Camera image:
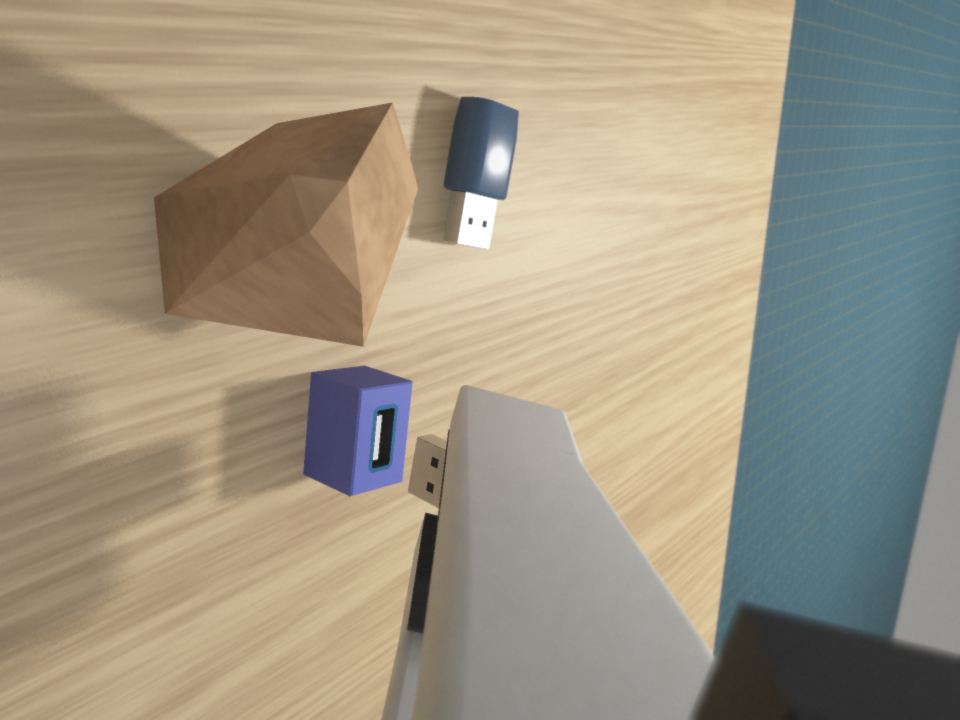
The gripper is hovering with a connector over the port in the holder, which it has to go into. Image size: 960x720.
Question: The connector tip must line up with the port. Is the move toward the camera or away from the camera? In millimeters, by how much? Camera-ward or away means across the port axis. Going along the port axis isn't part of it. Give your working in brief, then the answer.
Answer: Tip at (419, 462), port at (383, 438)
Gap along the axis ≈ 10.6 mm
Pushed straight in, it lands at (382, 447)
Its miss has a component of 2.6 px away from the camera
Scale that way ≈ 3.2 px/mm
Offset = 2.6 / 3.2 = 0.8 mm
Final answer: Toward, 0.8 mm

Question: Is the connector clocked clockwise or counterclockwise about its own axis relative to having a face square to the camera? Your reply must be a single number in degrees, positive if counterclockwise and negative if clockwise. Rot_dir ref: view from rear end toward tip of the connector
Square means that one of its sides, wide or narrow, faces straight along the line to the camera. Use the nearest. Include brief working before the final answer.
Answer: Across its tip, its midline runs from (414, 490) to (424, 434)
Square to the camera, that would run from (405, 489) to (432, 435)
So it's rolled about 27° counterclockwise
Final answer: 27

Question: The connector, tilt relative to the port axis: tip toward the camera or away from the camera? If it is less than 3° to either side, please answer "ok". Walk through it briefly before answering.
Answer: Tip at (419, 462)
10 mm back along its center line: (456, 481)
If it were straight, that would be at (456, 477)
The difference has a component of 1.2 px away from the camera
At about 3.04 px/mm, that's 1.2 / 3.04 = 0.4 mm
Its rear end leans asin(0.4 / 10) = 2° that way, so its tip points toward the camera
Final answer: ok

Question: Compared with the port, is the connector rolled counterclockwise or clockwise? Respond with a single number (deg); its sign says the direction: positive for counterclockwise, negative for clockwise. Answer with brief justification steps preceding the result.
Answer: Across its tip, its midline runs from (414, 490) to (424, 434)
Matched to the port, that would run from (414, 490) to (423, 434)
So it's rolled about 1° clockwise
Final answer: -1

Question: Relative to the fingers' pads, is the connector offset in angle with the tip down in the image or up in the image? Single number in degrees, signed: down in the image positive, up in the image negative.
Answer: 6

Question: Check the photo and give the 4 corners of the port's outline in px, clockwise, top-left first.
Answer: (377, 410), (394, 407), (389, 464), (371, 469)

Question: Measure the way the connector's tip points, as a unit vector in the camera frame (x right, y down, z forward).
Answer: [-0.76, -0.29, 0.58]

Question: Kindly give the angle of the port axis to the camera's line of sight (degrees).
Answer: 48°

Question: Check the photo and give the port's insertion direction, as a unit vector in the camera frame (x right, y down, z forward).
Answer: [-0.77, -0.22, 0.60]

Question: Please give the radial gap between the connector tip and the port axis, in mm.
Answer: 2.1 mm
